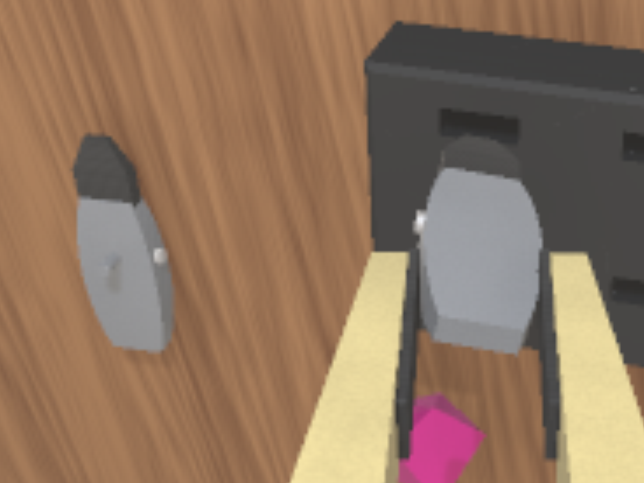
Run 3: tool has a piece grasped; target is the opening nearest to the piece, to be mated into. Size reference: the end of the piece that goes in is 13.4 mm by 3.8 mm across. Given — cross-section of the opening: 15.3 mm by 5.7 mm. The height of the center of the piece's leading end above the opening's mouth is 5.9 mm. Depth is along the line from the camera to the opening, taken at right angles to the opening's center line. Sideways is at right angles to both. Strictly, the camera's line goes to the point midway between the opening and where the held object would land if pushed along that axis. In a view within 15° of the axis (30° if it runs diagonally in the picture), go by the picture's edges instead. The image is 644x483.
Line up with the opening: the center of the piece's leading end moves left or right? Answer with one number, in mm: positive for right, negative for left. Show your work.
Tip at (480, 141), opening at (478, 126)
Gap along the axis ≈ 5.9 mm
Pushed straight in, it lands at (488, 126)
Its miss has a component of 8.2 px right
Scale that way ≈ 5.46 px/mm
Offset = 8.2 / 5.46 = 1.5 mm
Final answer: -1.5

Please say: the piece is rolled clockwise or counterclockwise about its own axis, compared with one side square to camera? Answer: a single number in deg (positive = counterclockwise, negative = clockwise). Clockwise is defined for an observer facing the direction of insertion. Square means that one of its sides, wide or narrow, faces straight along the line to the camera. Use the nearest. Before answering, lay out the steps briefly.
Across its tip, its midline runs from (464, 138) to (495, 144)
Square to the camera, that would run from (464, 141) to (495, 141)
So it's rolled about 12° clockwise
Final answer: -12

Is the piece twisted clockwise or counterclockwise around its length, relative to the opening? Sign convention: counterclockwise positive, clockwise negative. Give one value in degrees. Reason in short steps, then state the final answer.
Across its tip, its midline runs from (464, 138) to (495, 144)
Matched to the opening, that would run from (464, 141) to (495, 141)
So it's rolled about 12° clockwise
Final answer: -12

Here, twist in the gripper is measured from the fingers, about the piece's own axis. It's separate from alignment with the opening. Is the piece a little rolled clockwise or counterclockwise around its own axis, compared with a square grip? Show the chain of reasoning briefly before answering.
Across its tip, its midline runs from (464, 138) to (495, 144)
Square in the fingers, that would run from (464, 141) to (495, 141)
So it's rolled about 12° clockwise
Final answer: clockwise
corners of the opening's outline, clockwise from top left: (438, 107), (519, 118), (518, 146), (438, 135)
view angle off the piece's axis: 30°
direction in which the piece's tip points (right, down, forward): [-0.01, -0.57, 0.82]
